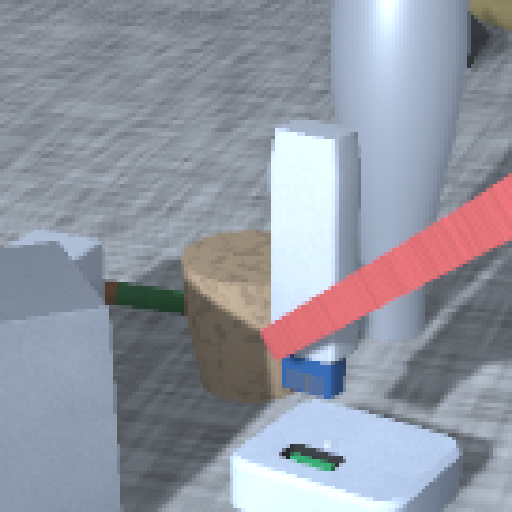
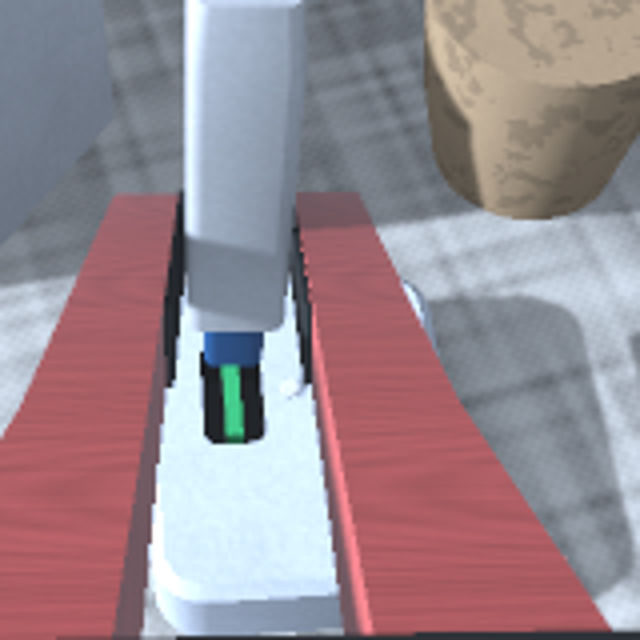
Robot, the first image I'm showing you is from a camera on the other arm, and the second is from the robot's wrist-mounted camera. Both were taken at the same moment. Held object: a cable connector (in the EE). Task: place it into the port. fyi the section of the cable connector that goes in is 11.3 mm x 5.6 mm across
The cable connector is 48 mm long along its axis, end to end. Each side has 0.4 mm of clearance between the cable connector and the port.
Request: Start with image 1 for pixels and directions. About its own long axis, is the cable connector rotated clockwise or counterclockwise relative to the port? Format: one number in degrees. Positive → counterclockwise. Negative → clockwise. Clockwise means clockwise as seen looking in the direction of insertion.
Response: -3
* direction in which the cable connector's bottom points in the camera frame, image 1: [-0.02, 0.87, 0.49]
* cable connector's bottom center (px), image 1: [313, 388]
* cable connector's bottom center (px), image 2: [232, 318]
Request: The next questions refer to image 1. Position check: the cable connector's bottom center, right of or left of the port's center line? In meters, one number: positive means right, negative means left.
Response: 0.000
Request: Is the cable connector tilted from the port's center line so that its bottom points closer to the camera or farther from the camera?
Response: closer
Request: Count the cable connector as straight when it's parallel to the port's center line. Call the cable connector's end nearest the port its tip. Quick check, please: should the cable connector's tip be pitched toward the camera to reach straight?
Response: No
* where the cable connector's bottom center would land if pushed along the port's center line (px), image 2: [234, 392]
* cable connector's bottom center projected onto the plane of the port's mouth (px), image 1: [312, 456]
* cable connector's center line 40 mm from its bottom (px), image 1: [315, 173]
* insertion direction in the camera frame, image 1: [-0.01, 0.85, 0.53]
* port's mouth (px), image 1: [312, 456]
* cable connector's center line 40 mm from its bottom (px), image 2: [244, 23]
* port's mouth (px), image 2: [232, 392]
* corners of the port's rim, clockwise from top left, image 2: [199, 345], [258, 341], [267, 441], [205, 445]
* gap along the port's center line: 0.014 m
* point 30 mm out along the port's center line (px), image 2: [228, 221]
